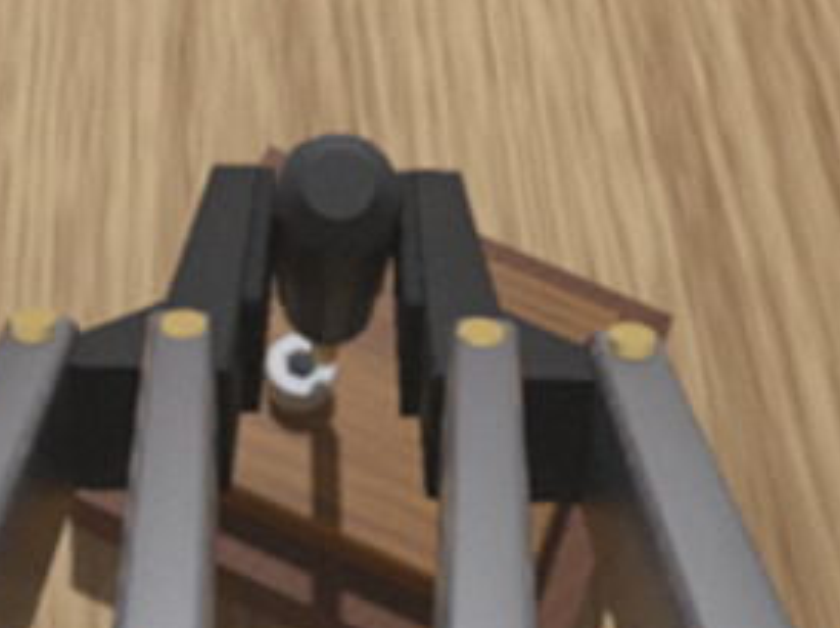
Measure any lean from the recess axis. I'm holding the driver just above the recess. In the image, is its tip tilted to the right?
Yes

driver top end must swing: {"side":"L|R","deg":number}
{"side":"R","deg":2}

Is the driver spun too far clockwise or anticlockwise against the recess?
anticlockwise

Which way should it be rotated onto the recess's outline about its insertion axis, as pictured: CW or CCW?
CW

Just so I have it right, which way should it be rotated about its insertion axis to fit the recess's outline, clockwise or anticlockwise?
Clockwise

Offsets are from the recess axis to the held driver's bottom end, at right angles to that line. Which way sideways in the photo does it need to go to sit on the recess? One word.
left

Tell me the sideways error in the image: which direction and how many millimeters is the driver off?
Right, 3.5 mm

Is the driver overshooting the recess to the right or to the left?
right

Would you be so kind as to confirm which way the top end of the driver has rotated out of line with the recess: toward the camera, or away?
Toward
